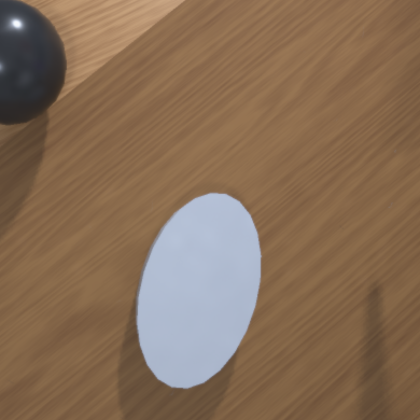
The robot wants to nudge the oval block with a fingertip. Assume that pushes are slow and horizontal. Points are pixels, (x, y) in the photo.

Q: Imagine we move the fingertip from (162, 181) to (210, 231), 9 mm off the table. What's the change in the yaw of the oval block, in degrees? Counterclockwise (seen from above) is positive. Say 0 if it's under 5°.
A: -16
